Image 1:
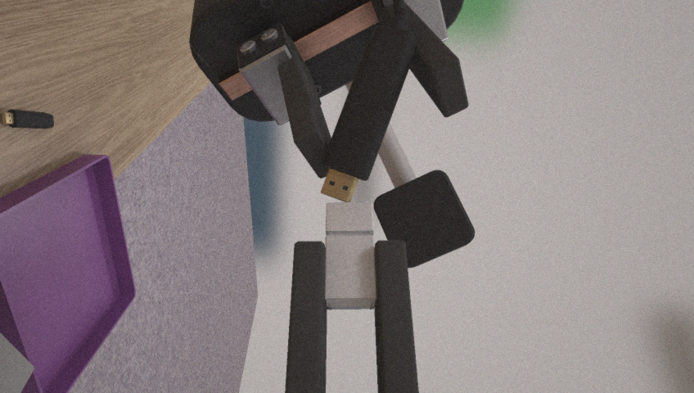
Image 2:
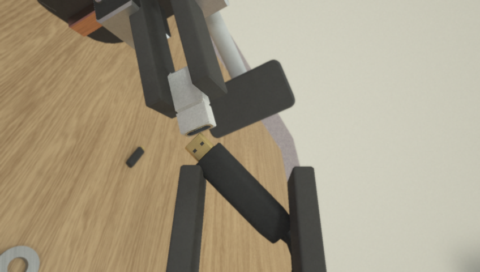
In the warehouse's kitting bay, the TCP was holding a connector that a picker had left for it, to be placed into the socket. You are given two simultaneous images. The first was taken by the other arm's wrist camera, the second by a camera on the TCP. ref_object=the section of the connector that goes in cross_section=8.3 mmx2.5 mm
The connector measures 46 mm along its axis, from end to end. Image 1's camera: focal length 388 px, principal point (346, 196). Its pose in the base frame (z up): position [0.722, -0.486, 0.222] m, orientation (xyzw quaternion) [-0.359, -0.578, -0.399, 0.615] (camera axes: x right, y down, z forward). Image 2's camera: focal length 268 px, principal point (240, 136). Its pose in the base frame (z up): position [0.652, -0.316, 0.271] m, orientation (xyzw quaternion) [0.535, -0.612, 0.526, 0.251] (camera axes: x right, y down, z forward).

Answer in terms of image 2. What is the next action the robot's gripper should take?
Tilt the connector's tail end 30° left and 16° to the near side, pivoting on its tip. Twist it 4° counterclockwise, as seen from its tail end. Shift the connector 3 mm right and 2 mm to the near side. Then guide it straight in.
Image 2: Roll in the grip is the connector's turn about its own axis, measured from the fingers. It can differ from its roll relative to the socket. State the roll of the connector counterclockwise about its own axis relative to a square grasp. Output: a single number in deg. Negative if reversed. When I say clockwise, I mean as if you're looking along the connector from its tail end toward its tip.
3
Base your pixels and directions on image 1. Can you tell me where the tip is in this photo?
(335, 198)
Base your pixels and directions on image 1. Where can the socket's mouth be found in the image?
(349, 206)
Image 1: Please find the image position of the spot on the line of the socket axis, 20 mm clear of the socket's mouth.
(348, 144)
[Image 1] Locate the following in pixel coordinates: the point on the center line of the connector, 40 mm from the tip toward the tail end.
(388, 54)
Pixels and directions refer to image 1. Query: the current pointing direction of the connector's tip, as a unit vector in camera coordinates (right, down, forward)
[-0.35, 0.94, -0.04]
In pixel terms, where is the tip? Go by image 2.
(192, 140)
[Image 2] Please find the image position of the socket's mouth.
(198, 130)
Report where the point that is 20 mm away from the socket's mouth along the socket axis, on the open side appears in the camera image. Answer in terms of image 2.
(212, 185)
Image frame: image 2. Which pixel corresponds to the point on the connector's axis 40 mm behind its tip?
(271, 220)
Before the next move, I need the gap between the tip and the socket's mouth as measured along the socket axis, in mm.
2 mm
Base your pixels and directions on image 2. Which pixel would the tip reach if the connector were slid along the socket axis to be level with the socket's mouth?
(191, 135)
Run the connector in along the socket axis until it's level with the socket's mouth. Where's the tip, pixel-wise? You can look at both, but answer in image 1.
(334, 205)
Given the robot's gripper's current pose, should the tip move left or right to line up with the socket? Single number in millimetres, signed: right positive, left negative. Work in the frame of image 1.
4
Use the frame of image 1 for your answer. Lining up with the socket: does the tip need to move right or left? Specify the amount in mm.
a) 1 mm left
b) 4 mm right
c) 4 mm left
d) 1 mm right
b
